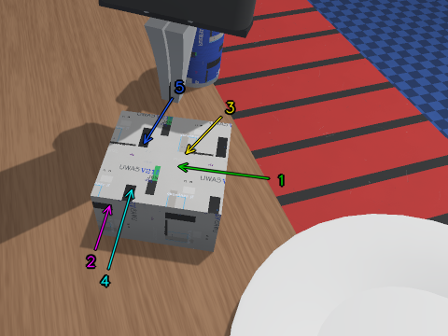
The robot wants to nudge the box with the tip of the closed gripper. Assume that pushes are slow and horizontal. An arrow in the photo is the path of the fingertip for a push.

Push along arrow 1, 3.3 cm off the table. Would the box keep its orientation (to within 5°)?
No.
